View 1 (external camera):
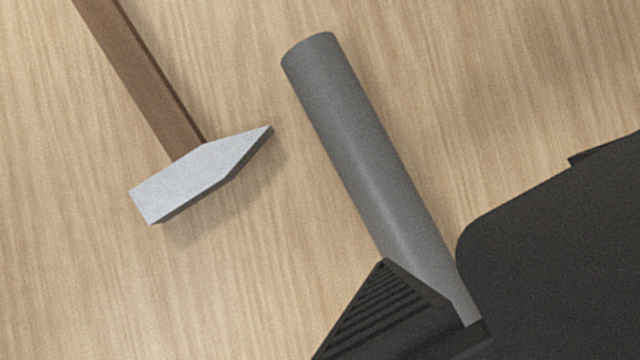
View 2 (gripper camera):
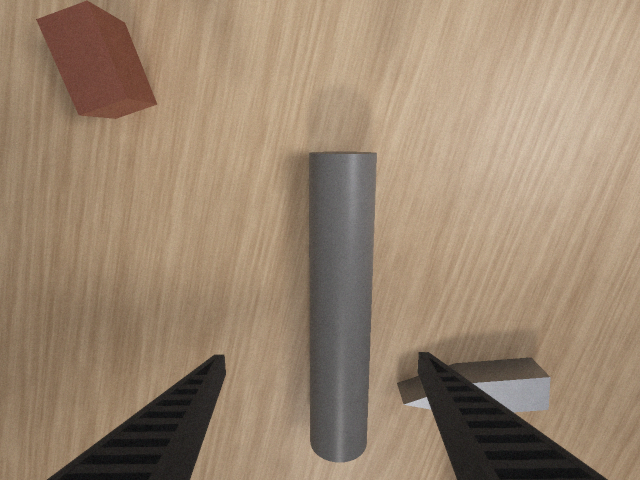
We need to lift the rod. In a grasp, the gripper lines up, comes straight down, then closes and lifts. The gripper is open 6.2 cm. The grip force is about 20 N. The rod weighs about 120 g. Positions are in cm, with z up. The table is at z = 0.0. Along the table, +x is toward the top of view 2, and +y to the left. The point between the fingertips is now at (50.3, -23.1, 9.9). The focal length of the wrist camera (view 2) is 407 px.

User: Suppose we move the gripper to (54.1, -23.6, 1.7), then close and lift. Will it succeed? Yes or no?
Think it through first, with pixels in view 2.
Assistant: Open fingertips: (269, 204) and (394, 202)
Their height above the table: 1.7 cm
Way in: clear.
The fingers overlap it by 1.6 cm from their tips.
Width at the pads: 3.2 cm
Once gripped, the pads press on it head-on.
Weight: about 120 g
Center of mass: (340, 310), 5.7 cm horizontally from the middle of where it's gripped
The pads can hold that.
Answer: Yes
